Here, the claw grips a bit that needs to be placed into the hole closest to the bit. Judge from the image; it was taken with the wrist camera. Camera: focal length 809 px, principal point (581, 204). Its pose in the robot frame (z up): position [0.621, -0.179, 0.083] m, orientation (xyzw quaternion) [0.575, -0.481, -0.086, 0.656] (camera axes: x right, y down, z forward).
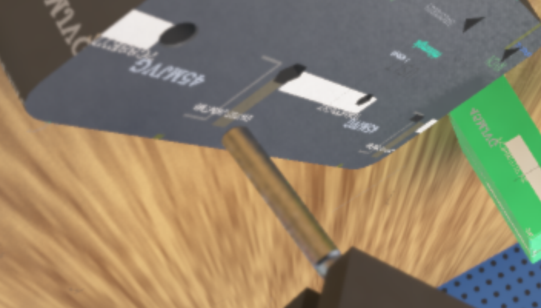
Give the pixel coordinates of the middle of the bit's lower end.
(233, 133)
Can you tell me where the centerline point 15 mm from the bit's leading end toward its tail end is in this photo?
(291, 212)
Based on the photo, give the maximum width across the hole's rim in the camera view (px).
39
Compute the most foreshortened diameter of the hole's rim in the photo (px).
20
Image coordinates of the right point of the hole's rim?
(196, 27)
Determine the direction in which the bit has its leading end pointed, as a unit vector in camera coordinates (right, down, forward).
[-0.63, -0.75, 0.20]
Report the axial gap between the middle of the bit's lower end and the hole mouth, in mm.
17
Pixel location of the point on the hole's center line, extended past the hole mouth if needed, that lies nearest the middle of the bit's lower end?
(234, 131)
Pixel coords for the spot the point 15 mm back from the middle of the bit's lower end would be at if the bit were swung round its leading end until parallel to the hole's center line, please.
(284, 221)
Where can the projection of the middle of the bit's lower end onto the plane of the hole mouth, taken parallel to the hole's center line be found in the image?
(178, 38)
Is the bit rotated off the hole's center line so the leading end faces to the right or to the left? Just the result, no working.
left
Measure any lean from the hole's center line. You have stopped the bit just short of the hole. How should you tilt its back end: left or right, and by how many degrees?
Left, 6°
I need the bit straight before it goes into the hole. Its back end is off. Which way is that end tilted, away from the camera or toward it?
Toward the camera.
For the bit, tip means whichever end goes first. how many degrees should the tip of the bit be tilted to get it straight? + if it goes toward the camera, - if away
+7°
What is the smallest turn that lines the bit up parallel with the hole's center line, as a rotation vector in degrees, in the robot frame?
[-2, -8, 0]
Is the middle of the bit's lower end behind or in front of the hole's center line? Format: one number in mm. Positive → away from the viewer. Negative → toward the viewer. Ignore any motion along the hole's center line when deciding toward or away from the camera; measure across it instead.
+1
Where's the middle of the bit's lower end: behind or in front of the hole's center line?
behind
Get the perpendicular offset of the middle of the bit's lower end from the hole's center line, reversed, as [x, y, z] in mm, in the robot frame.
[0.9, 0.1, 0.0]
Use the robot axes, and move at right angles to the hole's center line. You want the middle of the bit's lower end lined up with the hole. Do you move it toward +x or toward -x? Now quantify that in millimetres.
1 mm +x
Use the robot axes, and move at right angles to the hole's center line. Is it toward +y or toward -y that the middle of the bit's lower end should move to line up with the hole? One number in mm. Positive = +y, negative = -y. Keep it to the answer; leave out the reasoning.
0
